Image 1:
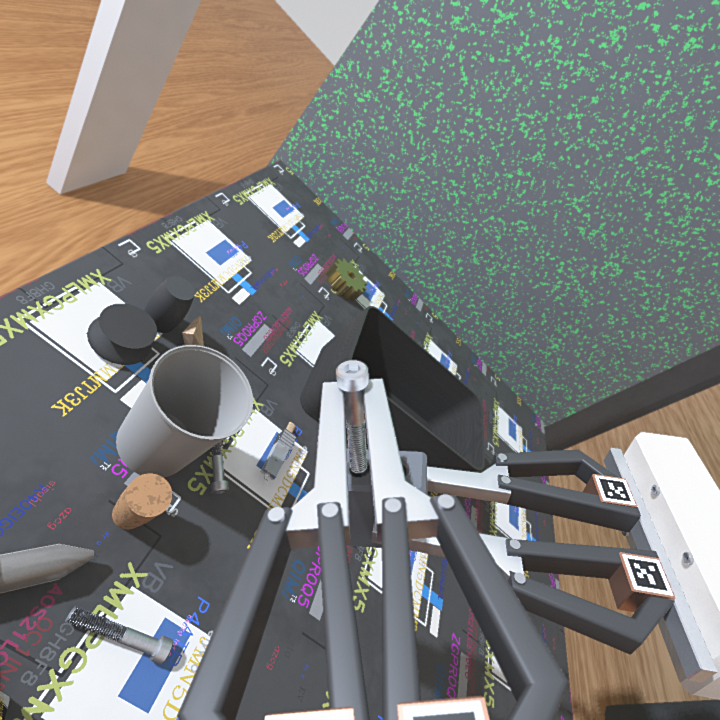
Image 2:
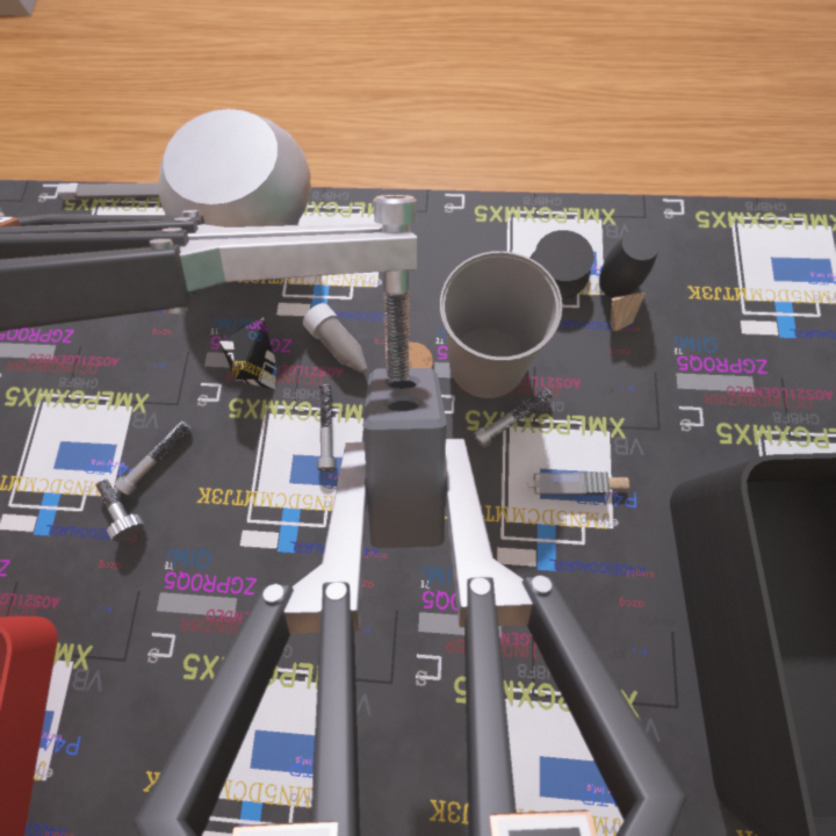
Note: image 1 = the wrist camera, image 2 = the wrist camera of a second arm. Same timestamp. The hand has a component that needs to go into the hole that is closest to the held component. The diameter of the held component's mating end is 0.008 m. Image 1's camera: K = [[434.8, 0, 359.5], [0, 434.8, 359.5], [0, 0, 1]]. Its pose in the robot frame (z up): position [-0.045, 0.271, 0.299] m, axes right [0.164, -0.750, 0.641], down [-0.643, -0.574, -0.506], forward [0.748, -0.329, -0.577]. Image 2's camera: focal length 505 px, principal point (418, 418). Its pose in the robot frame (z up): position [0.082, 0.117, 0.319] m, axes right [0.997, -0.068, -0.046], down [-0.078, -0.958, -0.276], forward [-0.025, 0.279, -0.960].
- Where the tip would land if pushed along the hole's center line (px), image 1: (359, 469)
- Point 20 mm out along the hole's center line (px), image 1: (354, 436)
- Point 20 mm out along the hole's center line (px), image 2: (401, 324)
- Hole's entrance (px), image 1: (359, 467)
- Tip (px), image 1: (358, 466)
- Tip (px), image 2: (397, 376)

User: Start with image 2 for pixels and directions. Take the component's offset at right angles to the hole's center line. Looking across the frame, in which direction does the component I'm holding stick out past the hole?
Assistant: To the left.

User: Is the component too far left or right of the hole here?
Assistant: left
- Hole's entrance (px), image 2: (402, 381)
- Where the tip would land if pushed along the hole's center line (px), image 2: (398, 381)
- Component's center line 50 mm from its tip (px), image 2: (395, 220)

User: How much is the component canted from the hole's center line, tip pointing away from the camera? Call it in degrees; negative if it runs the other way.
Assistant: 3

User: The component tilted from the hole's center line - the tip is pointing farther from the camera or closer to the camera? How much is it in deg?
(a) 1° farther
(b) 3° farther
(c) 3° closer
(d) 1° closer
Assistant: b
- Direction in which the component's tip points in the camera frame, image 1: [0.04, 0.81, 0.58]
